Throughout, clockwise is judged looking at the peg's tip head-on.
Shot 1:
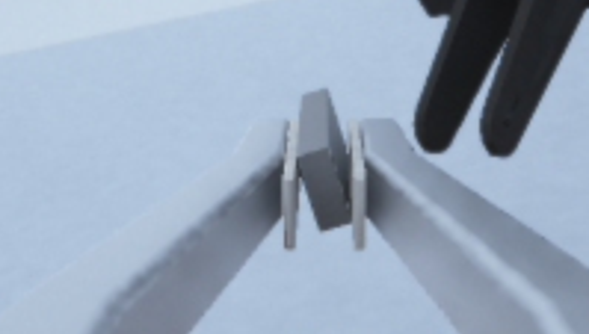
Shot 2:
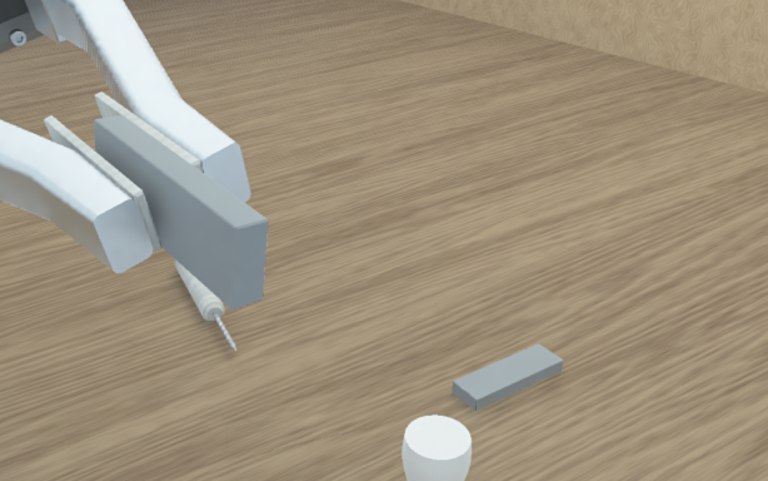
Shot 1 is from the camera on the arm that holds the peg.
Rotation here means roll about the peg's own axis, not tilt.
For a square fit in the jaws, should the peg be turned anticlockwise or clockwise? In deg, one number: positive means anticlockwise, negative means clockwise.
17
